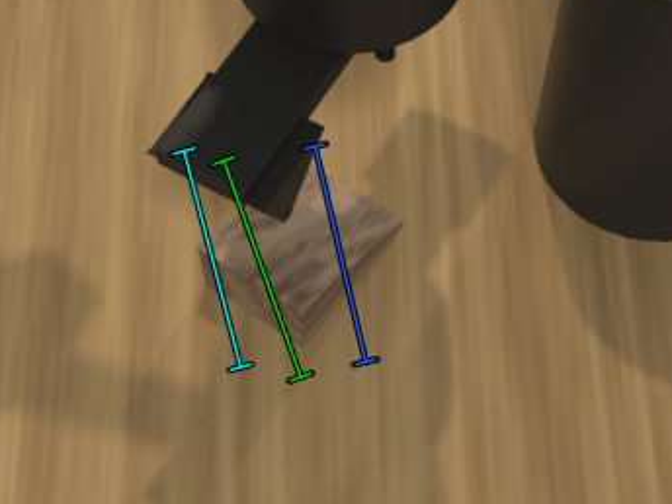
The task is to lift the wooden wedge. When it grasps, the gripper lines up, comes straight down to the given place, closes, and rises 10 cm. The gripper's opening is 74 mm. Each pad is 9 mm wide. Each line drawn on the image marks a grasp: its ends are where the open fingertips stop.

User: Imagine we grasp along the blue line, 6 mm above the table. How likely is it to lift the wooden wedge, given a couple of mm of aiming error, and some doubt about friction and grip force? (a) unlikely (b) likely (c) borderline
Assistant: a
